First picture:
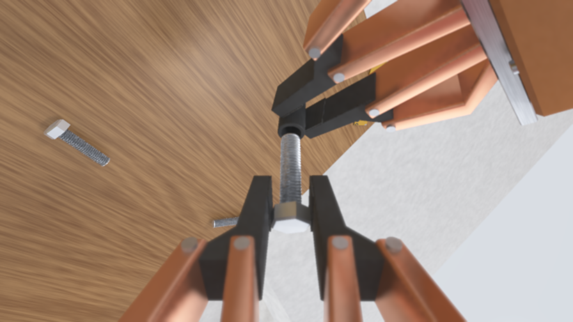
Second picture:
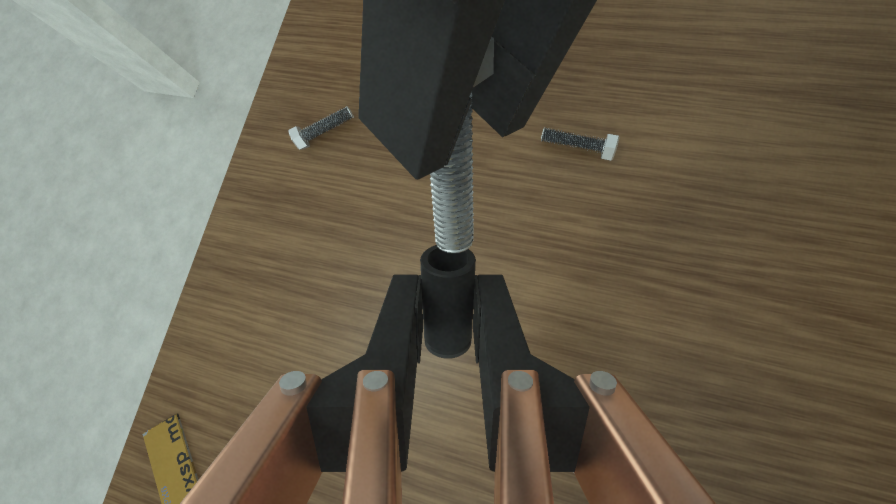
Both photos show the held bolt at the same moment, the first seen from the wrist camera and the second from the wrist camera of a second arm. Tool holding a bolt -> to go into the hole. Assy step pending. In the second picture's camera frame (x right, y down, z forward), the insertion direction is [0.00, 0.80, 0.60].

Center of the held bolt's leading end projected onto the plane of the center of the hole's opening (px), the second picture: (454, 262)
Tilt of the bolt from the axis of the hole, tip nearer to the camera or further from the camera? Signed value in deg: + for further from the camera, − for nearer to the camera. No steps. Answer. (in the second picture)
2
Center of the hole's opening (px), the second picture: (447, 258)
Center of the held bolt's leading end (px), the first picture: (290, 139)
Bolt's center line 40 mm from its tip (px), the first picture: (290, 209)
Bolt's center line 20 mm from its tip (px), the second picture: (451, 171)
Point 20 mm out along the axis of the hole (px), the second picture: (447, 192)
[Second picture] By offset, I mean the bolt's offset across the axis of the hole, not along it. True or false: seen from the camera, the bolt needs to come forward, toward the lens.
False
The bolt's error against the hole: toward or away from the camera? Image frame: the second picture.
Toward
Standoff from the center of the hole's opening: 7 mm
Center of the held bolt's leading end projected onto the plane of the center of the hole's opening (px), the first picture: (291, 130)
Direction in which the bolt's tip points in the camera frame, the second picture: [0.05, 0.78, 0.63]
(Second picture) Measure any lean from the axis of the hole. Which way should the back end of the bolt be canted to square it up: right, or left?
It should be canted right.
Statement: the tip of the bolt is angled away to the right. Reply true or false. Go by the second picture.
true
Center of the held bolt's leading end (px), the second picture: (454, 241)
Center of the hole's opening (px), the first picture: (291, 133)
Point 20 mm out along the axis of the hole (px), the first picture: (288, 162)
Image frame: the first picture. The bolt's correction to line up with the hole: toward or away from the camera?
Away
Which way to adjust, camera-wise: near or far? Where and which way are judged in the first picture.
Far.
